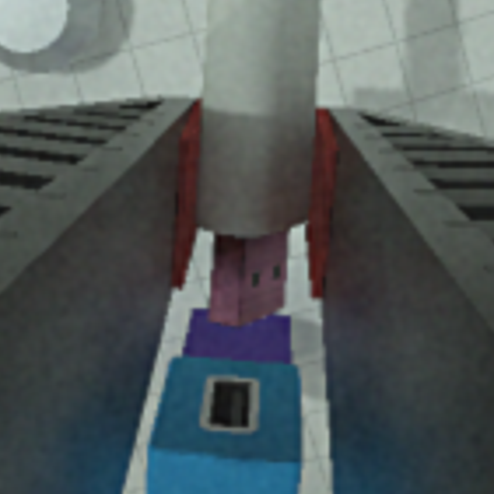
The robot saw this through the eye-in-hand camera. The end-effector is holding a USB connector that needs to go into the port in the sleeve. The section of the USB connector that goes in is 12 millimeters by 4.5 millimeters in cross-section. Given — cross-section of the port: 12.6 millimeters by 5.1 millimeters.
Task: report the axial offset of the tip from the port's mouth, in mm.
14.7

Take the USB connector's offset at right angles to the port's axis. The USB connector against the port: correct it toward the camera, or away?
away

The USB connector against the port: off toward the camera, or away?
toward the camera

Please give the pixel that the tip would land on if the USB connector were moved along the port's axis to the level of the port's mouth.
[238, 411]

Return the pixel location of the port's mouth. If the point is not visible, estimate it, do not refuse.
[230, 403]

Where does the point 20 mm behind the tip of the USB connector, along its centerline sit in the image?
[257, 162]

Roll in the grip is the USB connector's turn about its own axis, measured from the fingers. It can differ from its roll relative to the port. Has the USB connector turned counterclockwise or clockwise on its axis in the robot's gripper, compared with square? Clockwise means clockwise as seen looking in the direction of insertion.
Clockwise

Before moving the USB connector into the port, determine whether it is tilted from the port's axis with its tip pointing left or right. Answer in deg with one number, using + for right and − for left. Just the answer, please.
1

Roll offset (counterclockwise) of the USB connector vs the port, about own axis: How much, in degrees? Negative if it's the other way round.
-28

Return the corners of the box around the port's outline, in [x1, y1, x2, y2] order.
[208, 379, 251, 428]

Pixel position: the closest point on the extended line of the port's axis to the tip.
[239, 308]

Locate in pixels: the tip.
[247, 315]

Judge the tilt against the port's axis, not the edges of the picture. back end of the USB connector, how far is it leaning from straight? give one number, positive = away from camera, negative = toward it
+10°
